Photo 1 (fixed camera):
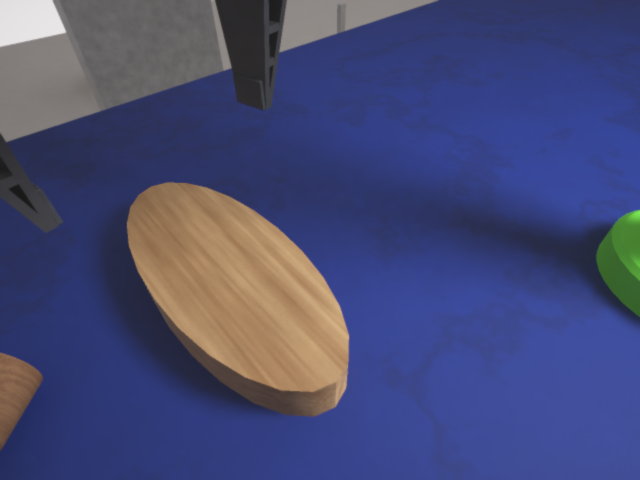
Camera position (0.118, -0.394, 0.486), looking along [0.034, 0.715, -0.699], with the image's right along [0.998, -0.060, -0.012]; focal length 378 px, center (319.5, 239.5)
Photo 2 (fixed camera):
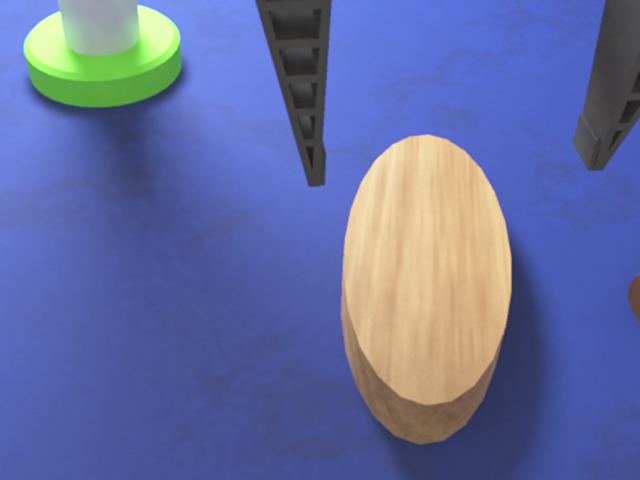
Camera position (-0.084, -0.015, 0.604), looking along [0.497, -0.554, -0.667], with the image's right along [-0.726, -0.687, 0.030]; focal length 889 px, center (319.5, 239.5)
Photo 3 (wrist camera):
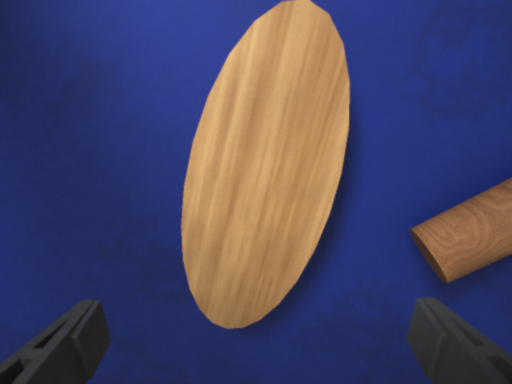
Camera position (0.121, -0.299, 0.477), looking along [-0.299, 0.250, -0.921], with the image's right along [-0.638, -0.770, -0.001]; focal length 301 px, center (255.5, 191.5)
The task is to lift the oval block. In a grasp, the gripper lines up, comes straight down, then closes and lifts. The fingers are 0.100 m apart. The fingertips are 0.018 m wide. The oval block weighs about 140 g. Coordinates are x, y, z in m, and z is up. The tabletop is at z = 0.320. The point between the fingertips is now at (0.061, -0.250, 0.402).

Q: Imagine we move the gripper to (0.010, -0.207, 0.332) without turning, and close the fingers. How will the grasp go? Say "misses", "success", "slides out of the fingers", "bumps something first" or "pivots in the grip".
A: slides out of the fingers

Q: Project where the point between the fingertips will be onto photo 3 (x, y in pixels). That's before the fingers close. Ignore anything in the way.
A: (256, 312)

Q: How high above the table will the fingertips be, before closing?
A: 0.012 m

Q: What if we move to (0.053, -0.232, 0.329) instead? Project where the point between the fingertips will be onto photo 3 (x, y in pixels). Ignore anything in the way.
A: (242, 242)
